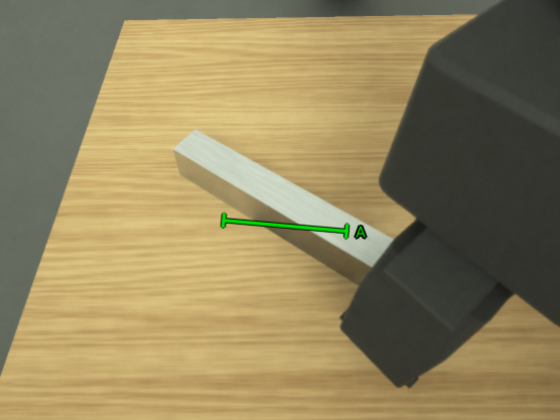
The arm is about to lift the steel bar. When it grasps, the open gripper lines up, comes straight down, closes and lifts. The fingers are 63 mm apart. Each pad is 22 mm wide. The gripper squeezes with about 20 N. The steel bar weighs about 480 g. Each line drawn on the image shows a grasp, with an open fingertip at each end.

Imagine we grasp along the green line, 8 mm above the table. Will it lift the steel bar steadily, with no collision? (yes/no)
no
